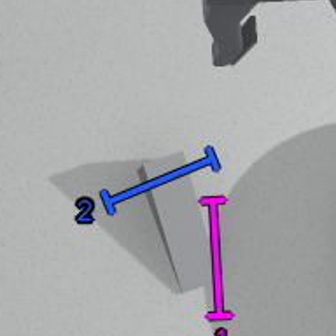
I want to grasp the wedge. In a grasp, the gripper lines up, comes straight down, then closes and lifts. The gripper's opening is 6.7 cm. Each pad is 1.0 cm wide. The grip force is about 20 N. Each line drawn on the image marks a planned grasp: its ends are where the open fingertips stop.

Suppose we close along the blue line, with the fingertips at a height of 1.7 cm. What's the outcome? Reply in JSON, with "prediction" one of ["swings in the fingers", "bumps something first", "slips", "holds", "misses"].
{"prediction": "holds"}
